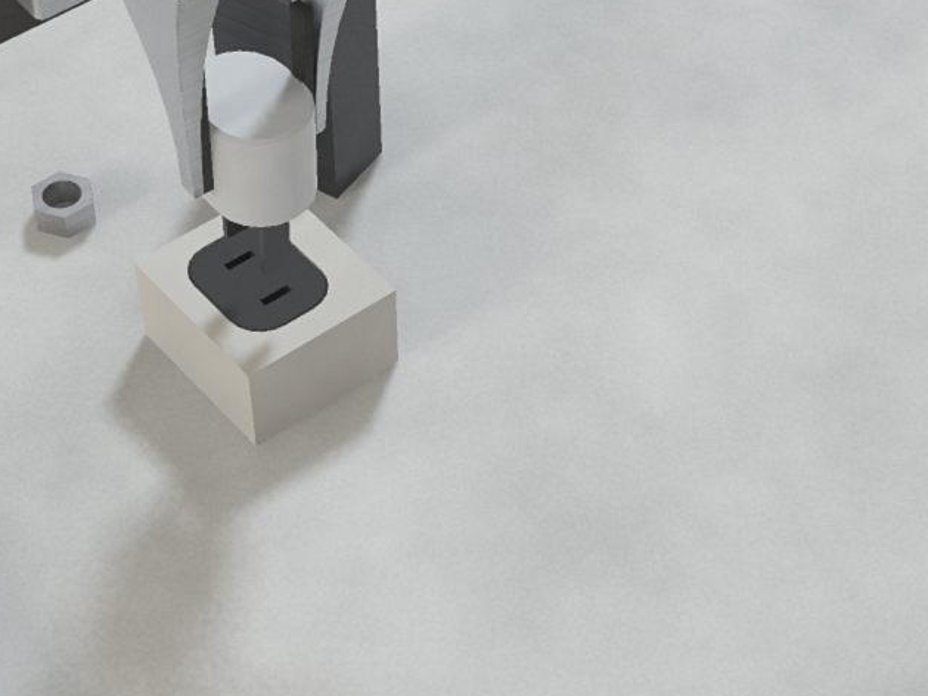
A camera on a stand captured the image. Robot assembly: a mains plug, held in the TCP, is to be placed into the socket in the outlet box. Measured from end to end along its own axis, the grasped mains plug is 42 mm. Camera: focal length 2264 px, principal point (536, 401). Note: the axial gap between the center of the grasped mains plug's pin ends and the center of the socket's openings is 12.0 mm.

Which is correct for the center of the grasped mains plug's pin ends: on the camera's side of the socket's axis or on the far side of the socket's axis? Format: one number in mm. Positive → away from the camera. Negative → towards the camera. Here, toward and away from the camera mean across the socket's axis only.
-3.6
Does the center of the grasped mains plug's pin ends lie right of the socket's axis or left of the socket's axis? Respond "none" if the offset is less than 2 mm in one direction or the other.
none
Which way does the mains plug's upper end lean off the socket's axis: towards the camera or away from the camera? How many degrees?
1 degree towards
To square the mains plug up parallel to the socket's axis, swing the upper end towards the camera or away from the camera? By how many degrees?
1 degree away
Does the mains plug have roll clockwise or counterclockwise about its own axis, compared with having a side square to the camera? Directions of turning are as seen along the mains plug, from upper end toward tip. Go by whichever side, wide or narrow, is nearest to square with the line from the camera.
Counterclockwise
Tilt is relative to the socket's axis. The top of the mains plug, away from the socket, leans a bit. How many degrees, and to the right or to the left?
2° to the right
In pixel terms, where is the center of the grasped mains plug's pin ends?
(257, 249)
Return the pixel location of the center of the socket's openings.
(257, 277)
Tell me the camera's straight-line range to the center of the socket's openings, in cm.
46.8 cm
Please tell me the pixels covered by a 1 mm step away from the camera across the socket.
3.5
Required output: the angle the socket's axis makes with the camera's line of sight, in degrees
43
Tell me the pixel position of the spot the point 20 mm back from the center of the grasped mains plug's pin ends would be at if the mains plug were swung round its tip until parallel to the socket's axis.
(249, 177)
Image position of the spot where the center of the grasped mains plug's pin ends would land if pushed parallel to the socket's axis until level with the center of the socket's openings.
(261, 290)
